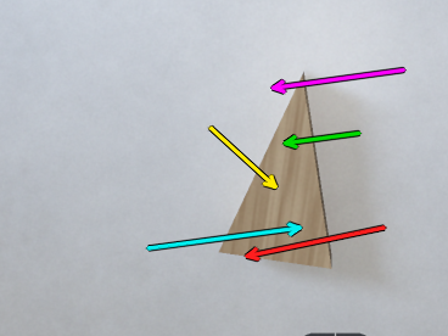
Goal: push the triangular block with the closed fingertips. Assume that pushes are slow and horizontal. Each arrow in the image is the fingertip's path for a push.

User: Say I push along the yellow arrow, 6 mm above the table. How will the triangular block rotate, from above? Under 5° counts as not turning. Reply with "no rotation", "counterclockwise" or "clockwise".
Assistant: no rotation
